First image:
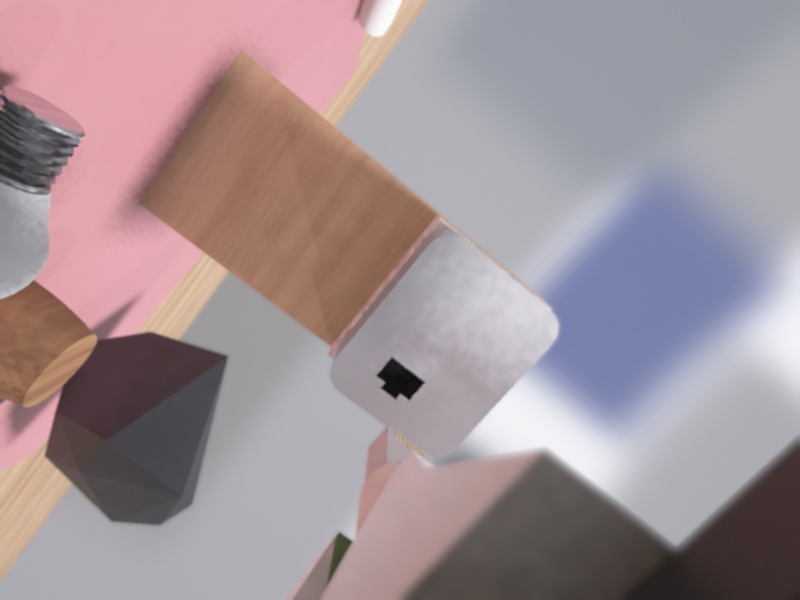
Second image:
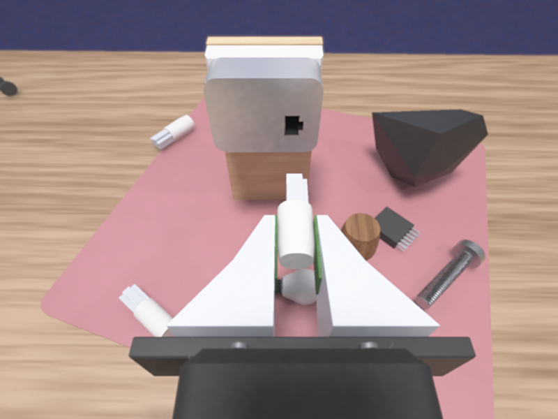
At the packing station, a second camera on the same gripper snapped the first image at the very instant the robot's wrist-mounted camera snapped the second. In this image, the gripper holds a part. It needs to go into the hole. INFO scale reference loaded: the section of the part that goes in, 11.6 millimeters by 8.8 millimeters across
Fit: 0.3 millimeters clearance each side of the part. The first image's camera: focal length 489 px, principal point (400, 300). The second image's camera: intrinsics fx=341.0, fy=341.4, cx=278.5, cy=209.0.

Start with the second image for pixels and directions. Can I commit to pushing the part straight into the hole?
Yes. It's lined up and straight, so push it straight in.
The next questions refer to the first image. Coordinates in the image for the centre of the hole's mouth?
(400, 378)
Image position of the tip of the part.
(400, 451)
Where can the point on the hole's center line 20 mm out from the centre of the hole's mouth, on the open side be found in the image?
(400, 410)
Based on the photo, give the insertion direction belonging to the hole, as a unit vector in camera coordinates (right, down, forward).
[0.00, -0.23, 0.97]
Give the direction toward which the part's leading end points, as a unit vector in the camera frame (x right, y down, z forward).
[0.00, -0.23, 0.97]
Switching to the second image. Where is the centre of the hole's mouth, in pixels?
(291, 125)
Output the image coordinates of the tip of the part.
(293, 182)
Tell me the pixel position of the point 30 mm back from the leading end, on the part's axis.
(295, 239)
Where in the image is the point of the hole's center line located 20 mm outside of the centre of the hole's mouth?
(292, 152)
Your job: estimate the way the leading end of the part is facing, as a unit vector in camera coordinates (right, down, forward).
[0.00, -0.79, 0.61]
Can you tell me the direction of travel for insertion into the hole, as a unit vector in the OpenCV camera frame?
[0.00, -0.79, 0.61]
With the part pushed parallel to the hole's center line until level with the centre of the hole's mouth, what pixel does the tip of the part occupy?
(291, 126)
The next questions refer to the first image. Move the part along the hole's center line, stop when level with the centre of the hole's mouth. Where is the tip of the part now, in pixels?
(400, 378)
